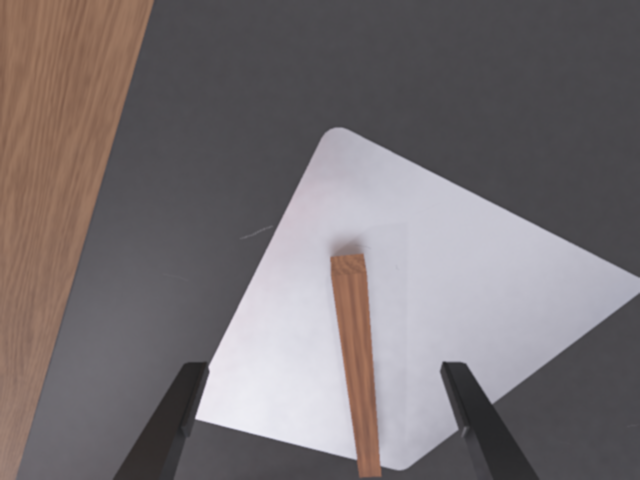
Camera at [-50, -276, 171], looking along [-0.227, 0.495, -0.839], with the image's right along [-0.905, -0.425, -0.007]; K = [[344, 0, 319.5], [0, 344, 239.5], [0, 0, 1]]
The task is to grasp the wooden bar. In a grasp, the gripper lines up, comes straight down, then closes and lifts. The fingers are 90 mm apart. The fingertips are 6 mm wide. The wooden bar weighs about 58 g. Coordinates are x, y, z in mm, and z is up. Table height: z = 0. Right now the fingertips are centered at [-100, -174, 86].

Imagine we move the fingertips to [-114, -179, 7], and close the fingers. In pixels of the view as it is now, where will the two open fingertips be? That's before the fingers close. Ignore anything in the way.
[273, 252] and [427, 251]

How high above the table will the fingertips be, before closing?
7 mm

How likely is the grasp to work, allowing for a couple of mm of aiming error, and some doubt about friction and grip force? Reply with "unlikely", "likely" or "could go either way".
unlikely
